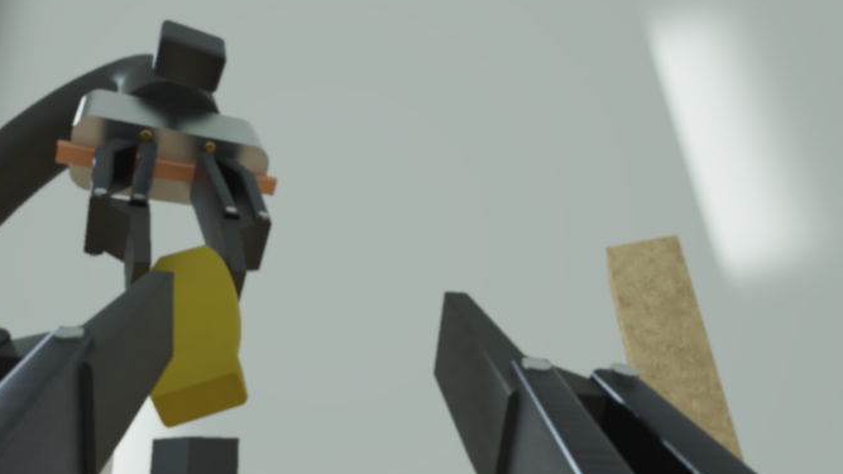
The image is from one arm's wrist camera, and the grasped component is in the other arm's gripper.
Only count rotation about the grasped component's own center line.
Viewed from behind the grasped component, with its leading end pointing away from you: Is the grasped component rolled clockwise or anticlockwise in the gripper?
Clockwise
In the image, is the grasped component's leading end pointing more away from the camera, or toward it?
Toward
